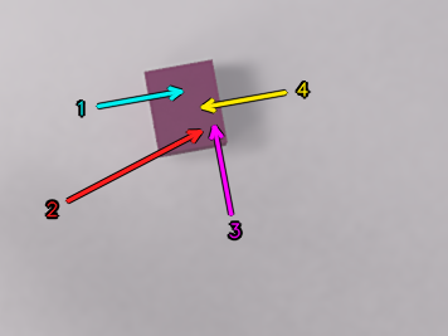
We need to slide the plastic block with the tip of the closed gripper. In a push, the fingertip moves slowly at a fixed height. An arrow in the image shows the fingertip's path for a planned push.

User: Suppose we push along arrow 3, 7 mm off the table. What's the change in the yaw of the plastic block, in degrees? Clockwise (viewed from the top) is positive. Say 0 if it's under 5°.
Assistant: -17
